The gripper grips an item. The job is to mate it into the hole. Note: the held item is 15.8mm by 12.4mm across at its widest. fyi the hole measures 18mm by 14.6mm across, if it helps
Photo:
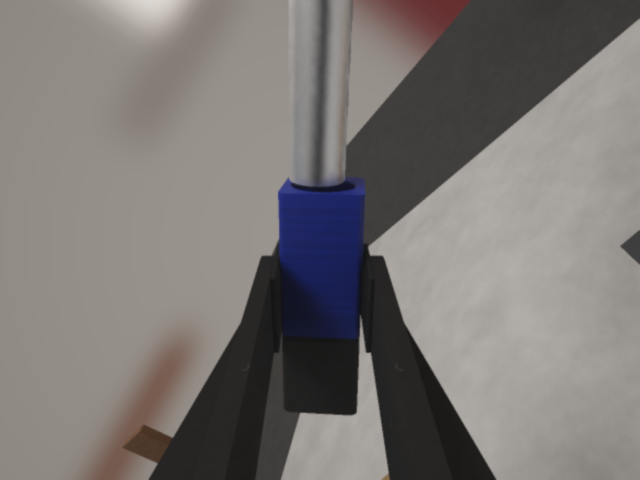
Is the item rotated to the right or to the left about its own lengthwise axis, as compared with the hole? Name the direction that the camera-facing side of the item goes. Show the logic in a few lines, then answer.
Across its tip, its midline runs from [292, 182] to [340, 182]
Matched to the hole, that would run from [292, 180] to [340, 183]
So it's rolled about 9° to the right
So: right

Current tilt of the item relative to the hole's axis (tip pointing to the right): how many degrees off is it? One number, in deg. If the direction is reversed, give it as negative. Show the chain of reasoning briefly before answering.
Tip at [316, 182]
30 mm back along its center line: [319, 69]
If it were straight, that would be at [317, 69]
The difference has a component of 2.2 px to the right
At about 3.83 px/mm, that's 2.2 / 3.83 = 0.6 mm
Its rear end leans asin(0.6 / 30) = 1° that way, so its tip points to the left
So: -1

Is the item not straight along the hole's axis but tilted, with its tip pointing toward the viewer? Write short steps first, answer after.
If it were straight, the item would be seen about 78° from end-on
It's seen about 74° from end-on
Its rear end leans 78 - 74 = 4° toward the viewer, so its tip points away from the viewer
So: no
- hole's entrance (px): [324, 184]
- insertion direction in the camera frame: [-0.01, 0.94, 0.33]

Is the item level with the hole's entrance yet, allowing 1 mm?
yes
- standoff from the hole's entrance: 0.7 mm
